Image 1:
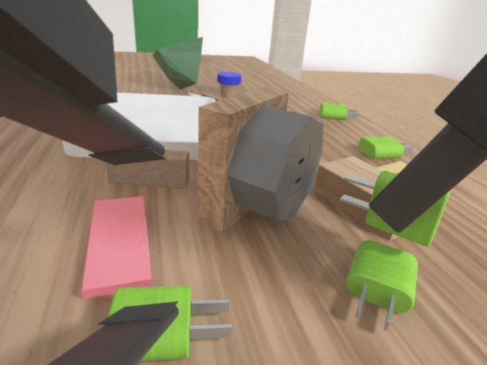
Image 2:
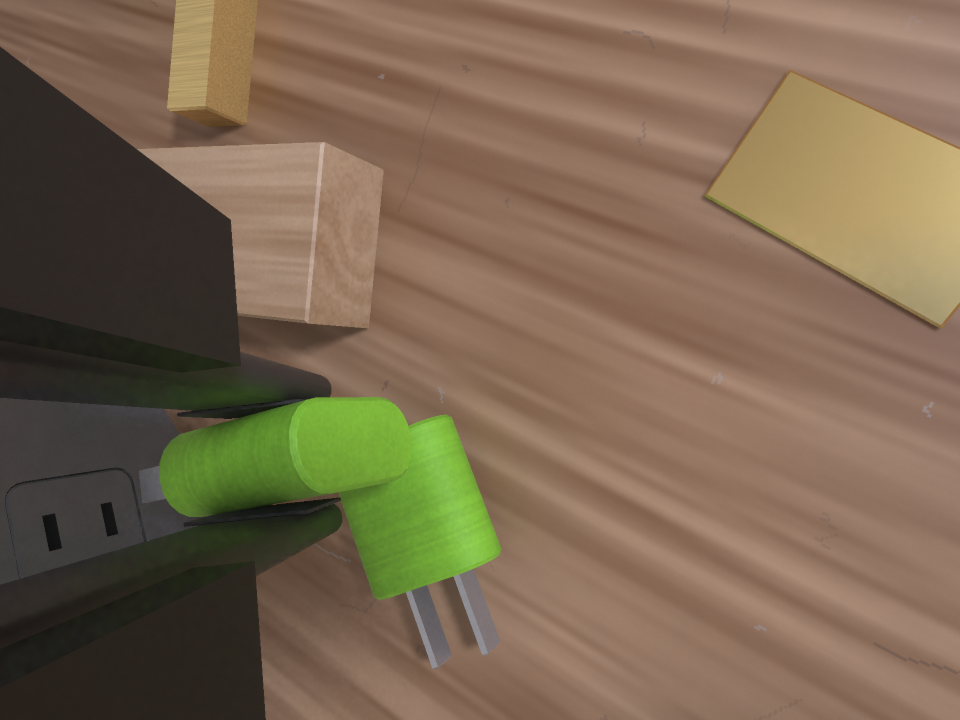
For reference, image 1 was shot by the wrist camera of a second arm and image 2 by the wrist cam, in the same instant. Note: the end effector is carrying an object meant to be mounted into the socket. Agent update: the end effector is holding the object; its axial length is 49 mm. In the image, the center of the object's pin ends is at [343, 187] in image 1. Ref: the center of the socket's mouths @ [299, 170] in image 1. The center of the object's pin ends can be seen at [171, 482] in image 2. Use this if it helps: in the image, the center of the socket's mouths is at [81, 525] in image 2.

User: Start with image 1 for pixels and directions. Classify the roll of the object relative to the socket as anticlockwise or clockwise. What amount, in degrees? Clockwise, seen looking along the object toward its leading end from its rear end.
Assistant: clockwise, 3°

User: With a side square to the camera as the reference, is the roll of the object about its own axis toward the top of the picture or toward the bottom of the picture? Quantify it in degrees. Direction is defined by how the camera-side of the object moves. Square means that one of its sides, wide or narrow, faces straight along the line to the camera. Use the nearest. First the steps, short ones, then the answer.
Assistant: Across its leading end, its midline runs from [341, 198] to [346, 175]
Square to the camera, that would run from [339, 199] to [348, 175]
So it's rolled about 24° toward the bottom of the picture
Final answer: down, 24°

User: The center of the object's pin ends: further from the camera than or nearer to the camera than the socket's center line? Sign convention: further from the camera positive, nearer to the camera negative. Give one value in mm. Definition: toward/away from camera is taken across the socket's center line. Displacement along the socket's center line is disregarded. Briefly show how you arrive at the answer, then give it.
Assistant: Image 1: leading end at [343, 187], socket at [299, 170]
Image 2: leading end at [171, 482], socket at [81, 525]
Let g be the gap along the axis, d the offset away from image 1's camera, and s the offset downward in image 1
s ≈ 1.1 mm
In image 1 it looks 26.4 mm out along the axis: 0.95 g + 0.31 d = 26.4
In image 2 it looks -1.9 mm across the axis (down is positive): -0.83 d + 0.56 s = -1.9
Solving: g = 26.8 mm, d = 3.0 mm
Final answer: 3.0

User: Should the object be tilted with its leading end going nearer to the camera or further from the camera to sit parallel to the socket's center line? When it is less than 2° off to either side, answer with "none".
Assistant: nearer

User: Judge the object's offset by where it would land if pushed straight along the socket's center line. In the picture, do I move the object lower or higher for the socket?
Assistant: Move it higher in the picture.
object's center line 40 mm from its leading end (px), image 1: [419, 212]
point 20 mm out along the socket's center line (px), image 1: [331, 181]
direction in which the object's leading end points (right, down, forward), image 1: [-0.78, -0.31, 0.54]
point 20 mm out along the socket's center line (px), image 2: [142, 503]
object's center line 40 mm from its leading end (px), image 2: [319, 450]
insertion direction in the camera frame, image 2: [-0.86, 0.32, 0.41]
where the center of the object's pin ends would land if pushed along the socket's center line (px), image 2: [90, 513]
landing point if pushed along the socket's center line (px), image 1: [300, 173]

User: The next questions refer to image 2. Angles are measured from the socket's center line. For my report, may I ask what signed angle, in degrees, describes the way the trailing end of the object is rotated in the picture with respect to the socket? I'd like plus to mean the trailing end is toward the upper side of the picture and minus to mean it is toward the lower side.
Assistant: -5°

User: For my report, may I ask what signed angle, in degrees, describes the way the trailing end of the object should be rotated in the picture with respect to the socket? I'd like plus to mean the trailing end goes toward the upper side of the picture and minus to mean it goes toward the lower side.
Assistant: +5°

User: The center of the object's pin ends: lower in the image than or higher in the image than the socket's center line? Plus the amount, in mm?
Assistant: higher, 1.9 mm

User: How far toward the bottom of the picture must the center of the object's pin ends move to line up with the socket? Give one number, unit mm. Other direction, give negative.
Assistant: 1.9

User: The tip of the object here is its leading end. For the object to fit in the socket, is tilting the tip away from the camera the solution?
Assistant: No

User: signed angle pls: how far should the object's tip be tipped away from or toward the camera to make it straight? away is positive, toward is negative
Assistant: -3°
